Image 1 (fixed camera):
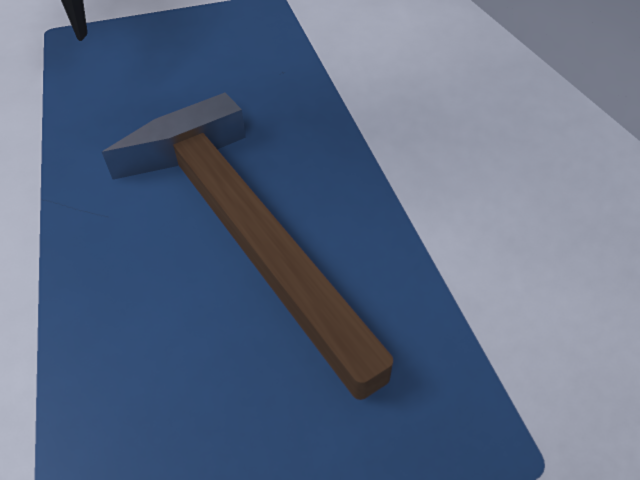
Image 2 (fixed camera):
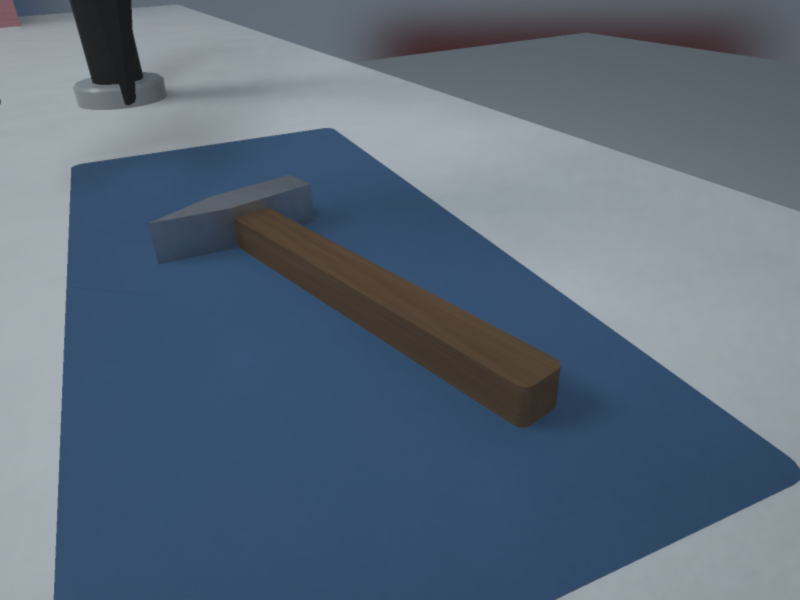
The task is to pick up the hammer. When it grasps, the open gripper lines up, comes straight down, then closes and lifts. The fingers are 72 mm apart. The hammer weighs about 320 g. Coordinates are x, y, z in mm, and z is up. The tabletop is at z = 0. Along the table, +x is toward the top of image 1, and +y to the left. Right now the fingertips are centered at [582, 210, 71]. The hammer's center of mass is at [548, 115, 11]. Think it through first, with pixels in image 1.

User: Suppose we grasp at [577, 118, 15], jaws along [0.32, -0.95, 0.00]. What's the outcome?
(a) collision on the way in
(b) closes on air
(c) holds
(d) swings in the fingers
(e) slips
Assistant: Open fingertips: [142, 126] and [250, 103]
Their height above the table: 15 mm
Way in: clear.
The fingers overlap it by 8 mm from their tips.
They meet a corner or a slope.
That's too steep for friction to hold.
Answer: e
